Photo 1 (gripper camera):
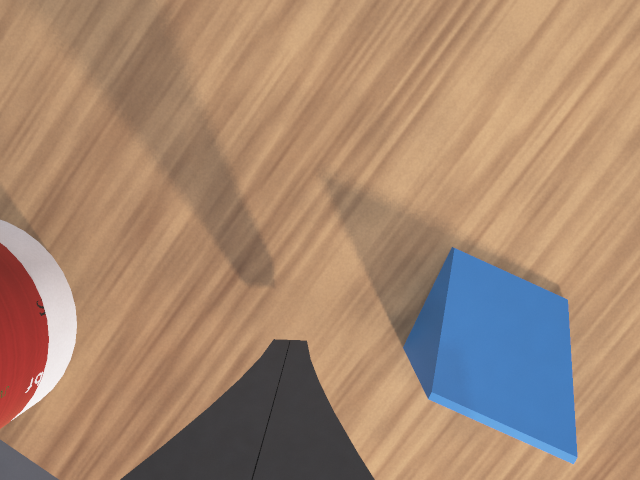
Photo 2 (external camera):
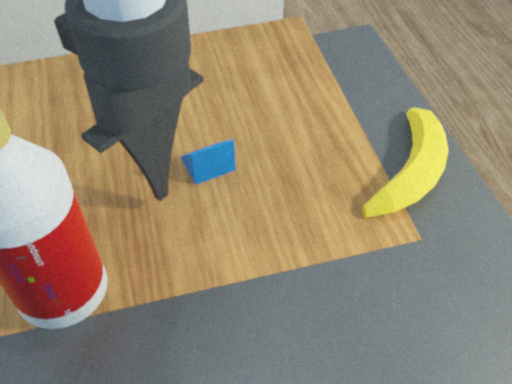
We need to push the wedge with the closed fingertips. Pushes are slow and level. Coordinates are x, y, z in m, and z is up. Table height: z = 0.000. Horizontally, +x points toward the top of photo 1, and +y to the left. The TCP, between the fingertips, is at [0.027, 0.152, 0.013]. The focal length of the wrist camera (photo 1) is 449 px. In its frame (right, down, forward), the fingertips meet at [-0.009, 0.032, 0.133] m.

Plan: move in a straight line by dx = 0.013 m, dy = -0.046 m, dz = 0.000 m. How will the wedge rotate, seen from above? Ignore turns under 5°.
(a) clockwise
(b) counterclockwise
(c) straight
a

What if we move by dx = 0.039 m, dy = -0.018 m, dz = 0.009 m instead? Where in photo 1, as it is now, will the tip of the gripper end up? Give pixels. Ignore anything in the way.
[353, 217]
